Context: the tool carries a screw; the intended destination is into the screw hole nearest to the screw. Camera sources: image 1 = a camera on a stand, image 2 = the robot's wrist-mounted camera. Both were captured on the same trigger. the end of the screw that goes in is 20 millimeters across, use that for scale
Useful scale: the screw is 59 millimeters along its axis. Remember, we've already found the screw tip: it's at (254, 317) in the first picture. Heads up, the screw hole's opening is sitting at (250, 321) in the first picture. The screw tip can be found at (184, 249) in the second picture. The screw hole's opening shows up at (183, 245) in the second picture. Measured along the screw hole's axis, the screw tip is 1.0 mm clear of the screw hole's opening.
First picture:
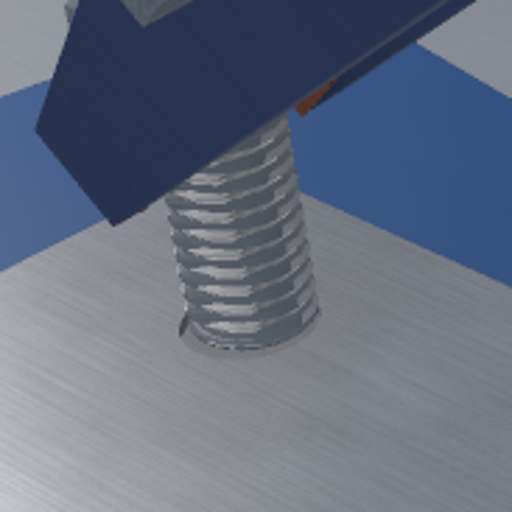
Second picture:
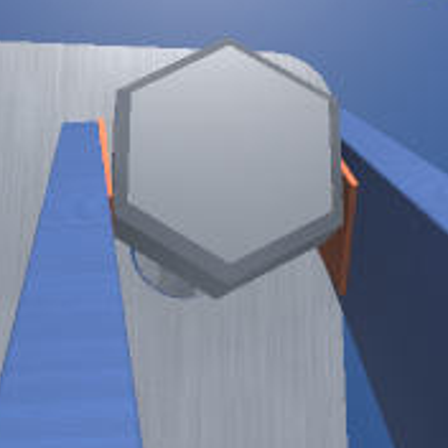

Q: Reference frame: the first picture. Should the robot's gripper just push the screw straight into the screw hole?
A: Not yet. Move the screw 0.8 mm left and 0.8 mm away from the camera. Then guide it straight in.
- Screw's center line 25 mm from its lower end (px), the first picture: (229, 175)
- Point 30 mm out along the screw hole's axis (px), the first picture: (219, 150)
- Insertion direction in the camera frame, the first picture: [0.01, 0.84, 0.54]
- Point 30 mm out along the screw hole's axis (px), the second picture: (201, 203)
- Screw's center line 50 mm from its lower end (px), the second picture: (220, 170)
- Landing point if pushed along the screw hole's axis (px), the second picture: (183, 251)
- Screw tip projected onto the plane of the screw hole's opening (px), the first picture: (255, 323)
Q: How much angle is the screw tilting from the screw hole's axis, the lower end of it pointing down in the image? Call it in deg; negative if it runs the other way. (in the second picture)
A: 0
